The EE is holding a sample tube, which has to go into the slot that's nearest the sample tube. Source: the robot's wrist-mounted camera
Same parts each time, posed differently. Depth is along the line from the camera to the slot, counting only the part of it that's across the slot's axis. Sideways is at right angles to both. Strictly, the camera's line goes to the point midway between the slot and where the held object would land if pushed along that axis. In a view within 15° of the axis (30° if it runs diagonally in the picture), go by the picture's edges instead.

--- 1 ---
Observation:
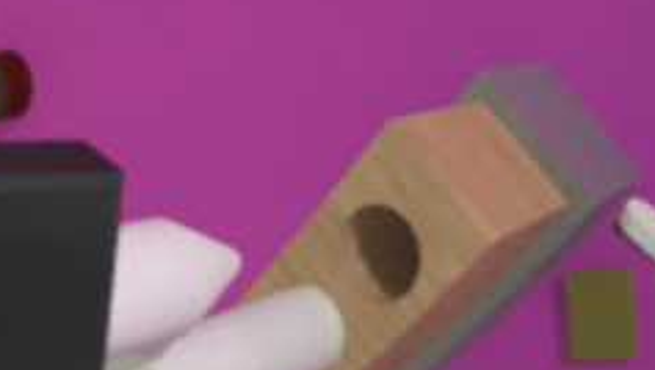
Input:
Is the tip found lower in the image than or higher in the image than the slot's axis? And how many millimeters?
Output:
Higher, 10.9 mm
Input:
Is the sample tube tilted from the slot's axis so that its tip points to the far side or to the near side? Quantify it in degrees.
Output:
Far side, 1 degree
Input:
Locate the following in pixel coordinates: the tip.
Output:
[229, 261]
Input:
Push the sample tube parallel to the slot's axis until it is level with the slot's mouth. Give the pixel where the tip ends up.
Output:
[351, 222]

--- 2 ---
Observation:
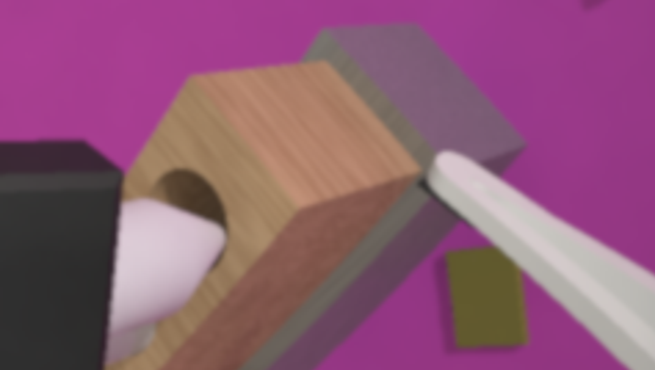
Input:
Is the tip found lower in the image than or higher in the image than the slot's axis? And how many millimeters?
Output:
Lower, 5.3 mm
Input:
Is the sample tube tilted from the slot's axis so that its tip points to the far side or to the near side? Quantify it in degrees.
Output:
Far side, 2 degrees
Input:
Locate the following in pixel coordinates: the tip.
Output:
[214, 237]
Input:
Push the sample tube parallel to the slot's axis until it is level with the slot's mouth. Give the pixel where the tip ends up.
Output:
[219, 236]

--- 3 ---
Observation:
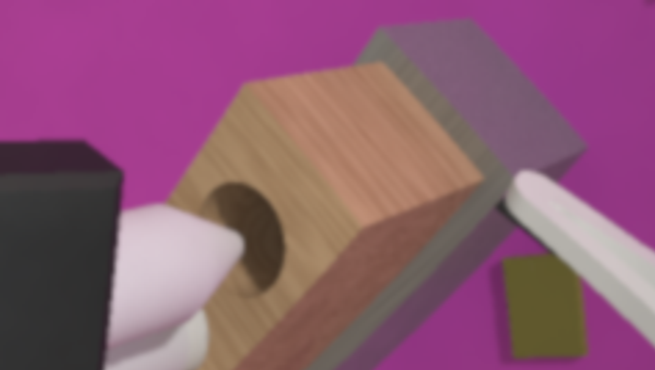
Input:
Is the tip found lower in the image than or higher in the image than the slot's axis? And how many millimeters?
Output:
Lower, 0.7 mm
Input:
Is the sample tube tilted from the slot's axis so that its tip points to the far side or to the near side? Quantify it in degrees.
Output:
Far side, 1 degree
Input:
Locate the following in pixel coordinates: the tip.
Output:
[232, 245]
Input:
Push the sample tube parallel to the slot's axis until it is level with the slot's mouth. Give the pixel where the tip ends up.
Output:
[233, 245]

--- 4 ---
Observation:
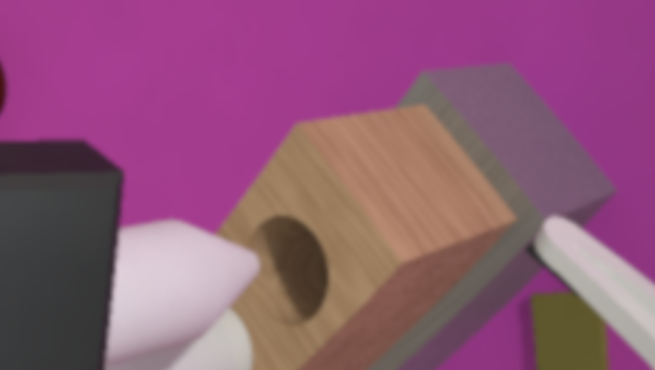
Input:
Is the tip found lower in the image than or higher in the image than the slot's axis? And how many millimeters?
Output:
Higher, 3.9 mm
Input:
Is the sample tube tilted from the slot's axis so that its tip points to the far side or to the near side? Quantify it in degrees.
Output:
Far side, 1 degree
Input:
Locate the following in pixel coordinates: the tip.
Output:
[248, 264]
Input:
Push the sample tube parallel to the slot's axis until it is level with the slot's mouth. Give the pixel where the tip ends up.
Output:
[296, 251]

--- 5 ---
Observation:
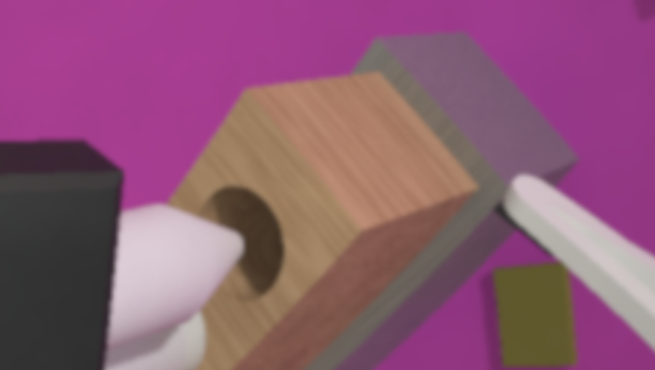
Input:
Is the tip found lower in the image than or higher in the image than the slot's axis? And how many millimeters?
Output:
0.0 mm
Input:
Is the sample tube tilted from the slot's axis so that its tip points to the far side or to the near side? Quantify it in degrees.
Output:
0 degrees
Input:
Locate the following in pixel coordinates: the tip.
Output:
[232, 245]
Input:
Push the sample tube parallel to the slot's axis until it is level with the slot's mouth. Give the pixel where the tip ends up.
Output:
[238, 243]

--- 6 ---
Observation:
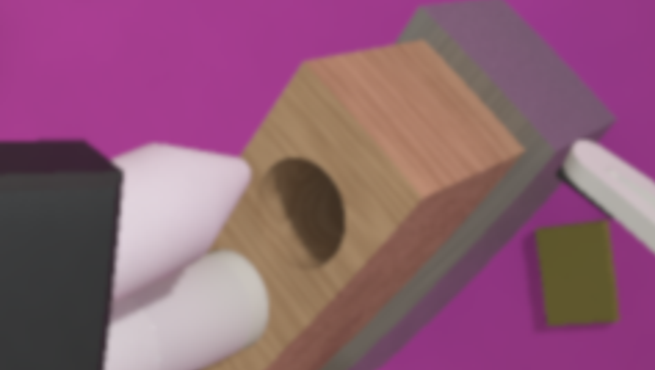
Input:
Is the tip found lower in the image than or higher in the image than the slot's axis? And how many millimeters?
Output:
Higher, 13.8 mm
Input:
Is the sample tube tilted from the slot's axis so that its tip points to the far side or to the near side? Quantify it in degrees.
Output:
Near side, 3 degrees
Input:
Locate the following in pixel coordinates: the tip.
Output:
[239, 172]
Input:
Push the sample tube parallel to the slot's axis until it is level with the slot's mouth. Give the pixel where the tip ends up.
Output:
[286, 158]

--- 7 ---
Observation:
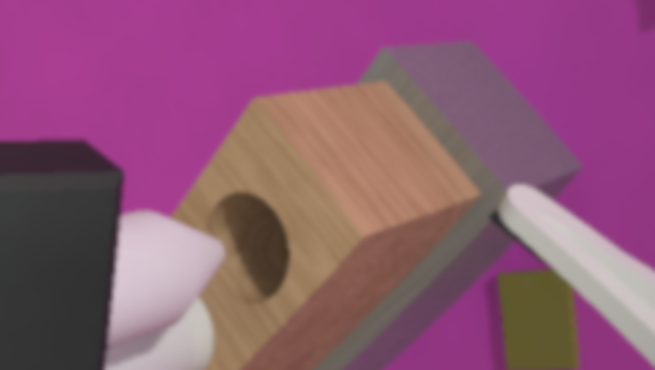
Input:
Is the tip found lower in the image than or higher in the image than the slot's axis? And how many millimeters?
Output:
Higher, 1.2 mm
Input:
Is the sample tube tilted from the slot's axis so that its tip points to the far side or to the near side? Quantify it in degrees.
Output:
Far side, 4 degrees
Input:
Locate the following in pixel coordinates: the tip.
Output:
[213, 252]
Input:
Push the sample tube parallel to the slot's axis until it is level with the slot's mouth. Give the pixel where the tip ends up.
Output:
[236, 245]

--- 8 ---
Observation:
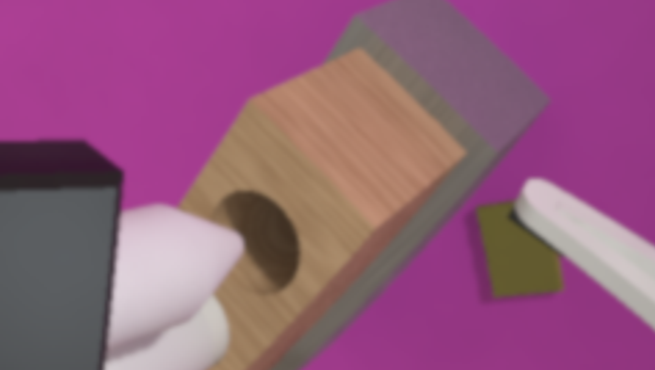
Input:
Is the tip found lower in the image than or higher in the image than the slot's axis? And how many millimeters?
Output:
Higher, 2.4 mm
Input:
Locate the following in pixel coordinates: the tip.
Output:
[232, 245]
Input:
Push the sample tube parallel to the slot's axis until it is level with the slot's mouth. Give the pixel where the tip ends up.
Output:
[262, 226]
